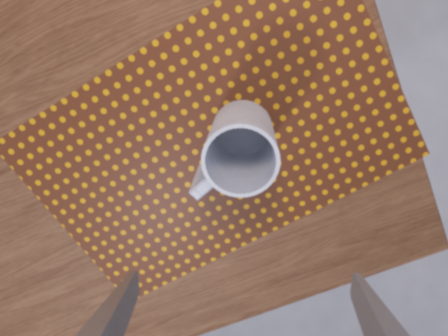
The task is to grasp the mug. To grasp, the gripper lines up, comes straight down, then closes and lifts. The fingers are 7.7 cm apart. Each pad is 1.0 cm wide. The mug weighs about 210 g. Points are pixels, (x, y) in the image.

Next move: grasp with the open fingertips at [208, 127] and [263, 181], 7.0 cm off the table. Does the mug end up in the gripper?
Yes
